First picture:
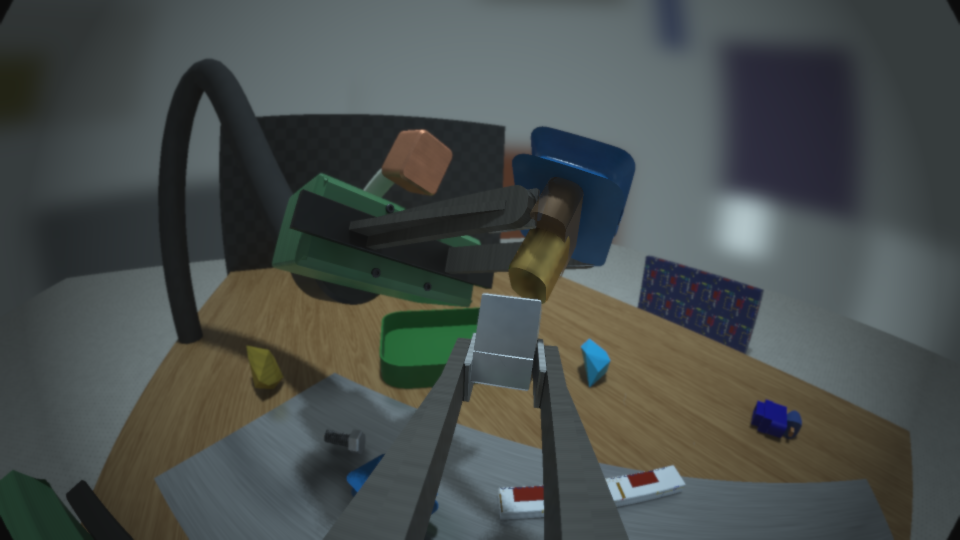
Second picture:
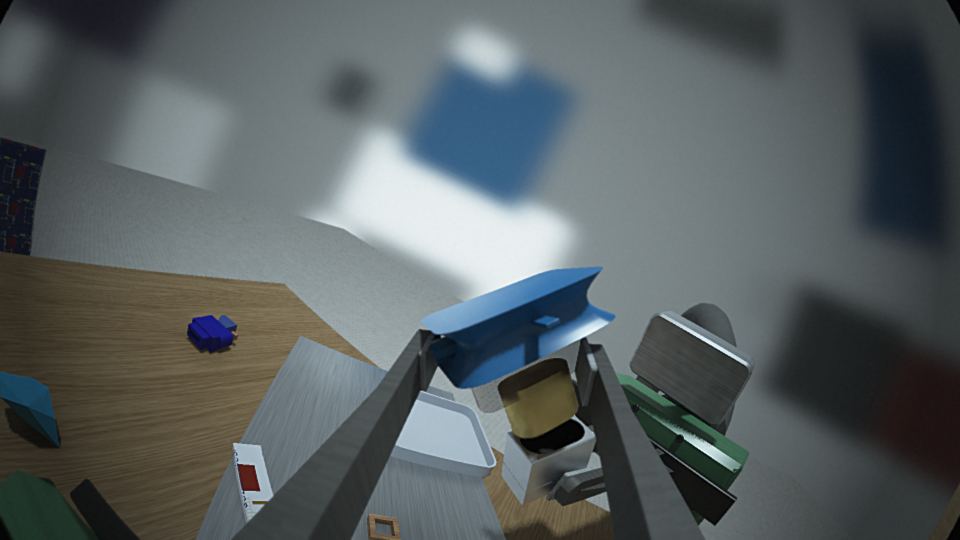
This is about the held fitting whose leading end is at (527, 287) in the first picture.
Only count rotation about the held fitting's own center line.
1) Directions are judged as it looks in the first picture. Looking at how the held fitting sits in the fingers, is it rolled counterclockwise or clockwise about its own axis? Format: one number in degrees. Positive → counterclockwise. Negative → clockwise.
-26
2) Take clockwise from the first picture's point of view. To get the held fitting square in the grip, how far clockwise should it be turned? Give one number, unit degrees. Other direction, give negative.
-26
